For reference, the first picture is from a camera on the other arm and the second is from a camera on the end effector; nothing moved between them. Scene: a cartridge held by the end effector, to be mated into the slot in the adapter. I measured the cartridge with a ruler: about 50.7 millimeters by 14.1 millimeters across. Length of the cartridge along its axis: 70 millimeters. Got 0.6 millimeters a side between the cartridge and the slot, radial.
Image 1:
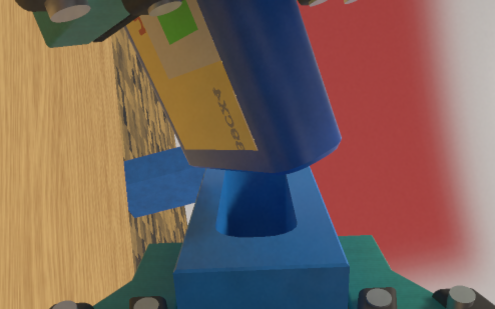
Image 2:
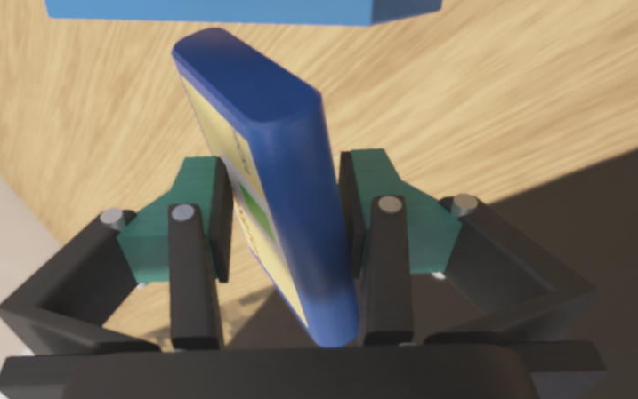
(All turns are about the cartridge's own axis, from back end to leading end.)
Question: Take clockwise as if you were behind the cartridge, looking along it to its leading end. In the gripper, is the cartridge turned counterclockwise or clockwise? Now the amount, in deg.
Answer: Clockwise, 27.5°
